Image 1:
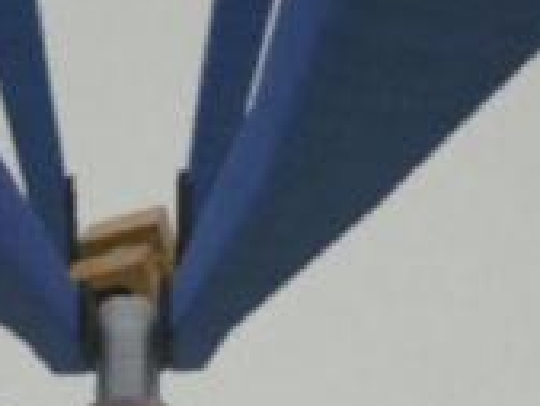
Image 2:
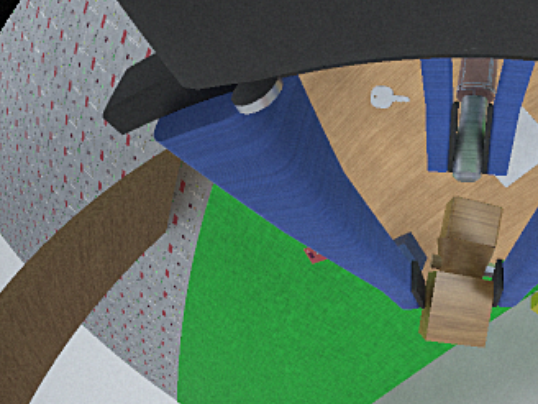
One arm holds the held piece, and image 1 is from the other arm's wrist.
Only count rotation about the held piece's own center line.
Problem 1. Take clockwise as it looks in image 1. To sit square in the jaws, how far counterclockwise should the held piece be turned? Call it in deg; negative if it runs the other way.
-14.5
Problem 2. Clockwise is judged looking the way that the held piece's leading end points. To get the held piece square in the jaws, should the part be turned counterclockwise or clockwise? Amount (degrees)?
14.5 degrees counterclockwise
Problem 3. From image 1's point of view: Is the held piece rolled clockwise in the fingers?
No
